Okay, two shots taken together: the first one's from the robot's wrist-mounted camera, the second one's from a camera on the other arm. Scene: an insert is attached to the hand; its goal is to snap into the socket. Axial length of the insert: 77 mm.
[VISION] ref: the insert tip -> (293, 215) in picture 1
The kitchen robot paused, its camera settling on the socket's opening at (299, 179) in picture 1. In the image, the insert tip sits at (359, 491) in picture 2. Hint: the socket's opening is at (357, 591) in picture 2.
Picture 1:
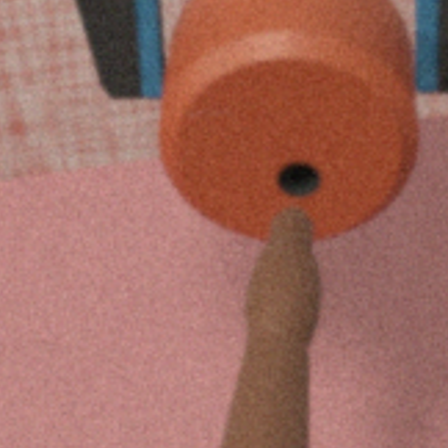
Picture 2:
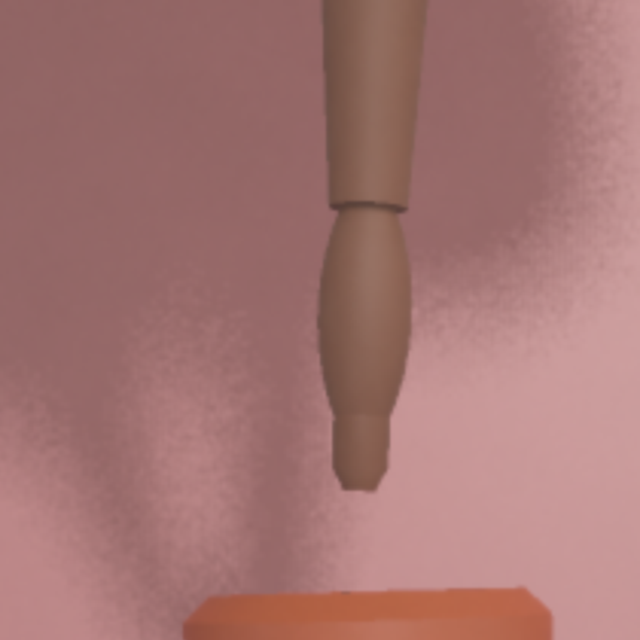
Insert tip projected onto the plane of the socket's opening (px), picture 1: (294, 170)
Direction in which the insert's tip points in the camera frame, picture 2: [-0.03, 1.00, 0.00]
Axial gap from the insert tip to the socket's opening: 0.007 m
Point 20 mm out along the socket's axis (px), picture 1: (296, 314)

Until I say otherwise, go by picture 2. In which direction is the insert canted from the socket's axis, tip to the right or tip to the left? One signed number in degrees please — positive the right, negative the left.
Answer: -3

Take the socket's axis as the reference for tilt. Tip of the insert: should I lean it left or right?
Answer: Right.
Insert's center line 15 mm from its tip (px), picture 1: (281, 316)

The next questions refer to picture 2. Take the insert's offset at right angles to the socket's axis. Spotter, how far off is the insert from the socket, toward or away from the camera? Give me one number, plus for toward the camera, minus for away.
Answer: +1 mm

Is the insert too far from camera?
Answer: No
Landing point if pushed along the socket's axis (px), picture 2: (361, 591)
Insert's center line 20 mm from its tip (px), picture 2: (368, 212)

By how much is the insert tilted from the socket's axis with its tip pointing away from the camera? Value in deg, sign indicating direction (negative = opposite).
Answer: 2
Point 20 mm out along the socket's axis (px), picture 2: (350, 316)

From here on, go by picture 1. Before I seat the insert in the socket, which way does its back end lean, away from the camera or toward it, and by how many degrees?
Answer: Toward the camera, by 2 degrees.

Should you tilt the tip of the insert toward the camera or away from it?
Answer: toward
